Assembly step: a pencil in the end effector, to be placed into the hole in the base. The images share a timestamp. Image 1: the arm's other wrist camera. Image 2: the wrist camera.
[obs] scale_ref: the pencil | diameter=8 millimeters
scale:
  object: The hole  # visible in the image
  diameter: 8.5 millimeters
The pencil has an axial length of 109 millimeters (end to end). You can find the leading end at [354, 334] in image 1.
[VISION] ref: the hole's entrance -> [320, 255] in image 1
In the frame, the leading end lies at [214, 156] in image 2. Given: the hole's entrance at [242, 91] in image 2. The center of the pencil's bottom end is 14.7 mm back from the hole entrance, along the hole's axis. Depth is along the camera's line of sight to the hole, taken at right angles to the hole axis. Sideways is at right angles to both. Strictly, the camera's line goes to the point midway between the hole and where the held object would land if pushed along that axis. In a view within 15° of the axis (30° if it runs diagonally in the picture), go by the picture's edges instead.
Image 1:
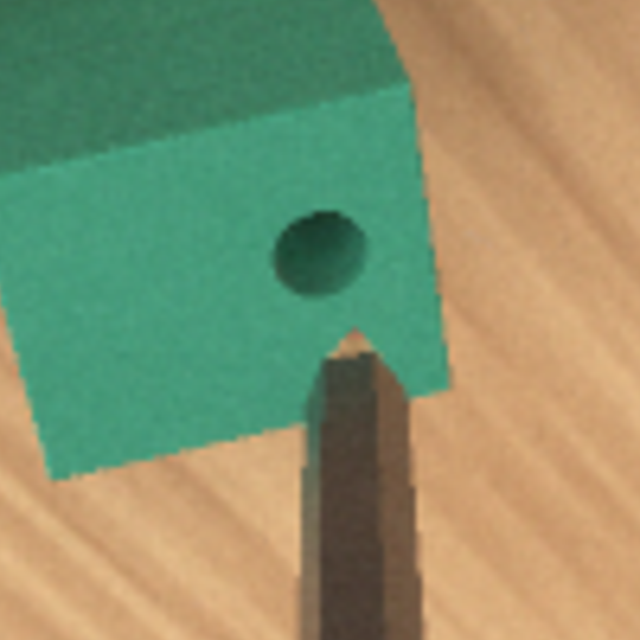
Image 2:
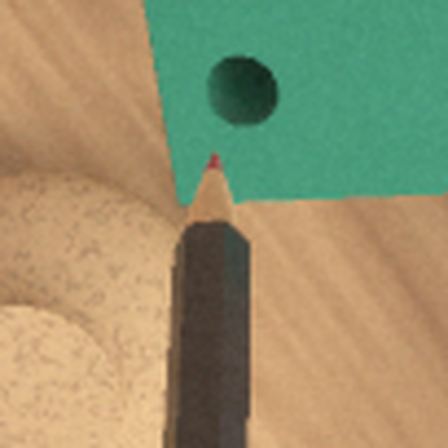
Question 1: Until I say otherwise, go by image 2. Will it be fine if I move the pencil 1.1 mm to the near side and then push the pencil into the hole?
No. Tilt the pencil's back end 15 degrees left and 8 degrees to the near side, pivoting on its leading end. Then make that move, and guide it straight in.
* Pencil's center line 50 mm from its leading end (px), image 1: [359, 593]
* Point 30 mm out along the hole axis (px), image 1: [390, 452]
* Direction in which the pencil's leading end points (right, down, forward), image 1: [0.01, -0.48, 0.88]
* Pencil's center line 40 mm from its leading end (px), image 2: [206, 432]
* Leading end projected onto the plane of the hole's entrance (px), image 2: [241, 101]
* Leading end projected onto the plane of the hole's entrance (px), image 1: [321, 242]
